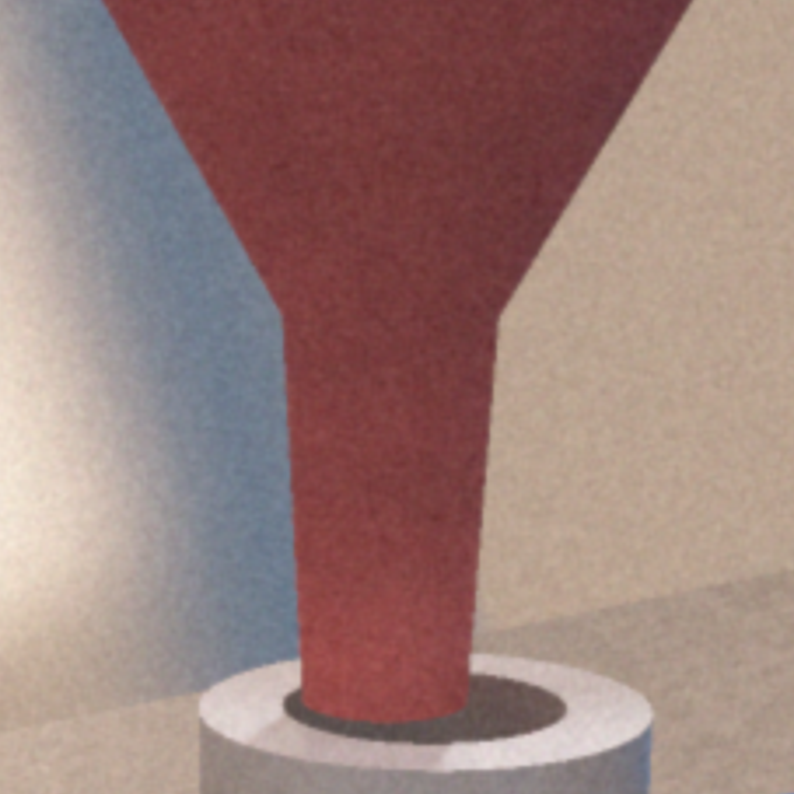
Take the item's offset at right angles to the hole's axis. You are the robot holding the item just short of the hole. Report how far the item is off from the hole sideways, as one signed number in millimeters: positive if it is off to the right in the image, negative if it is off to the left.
-2.9 mm
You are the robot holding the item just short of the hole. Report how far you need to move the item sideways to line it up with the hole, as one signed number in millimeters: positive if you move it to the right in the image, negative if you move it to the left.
+2.9 mm
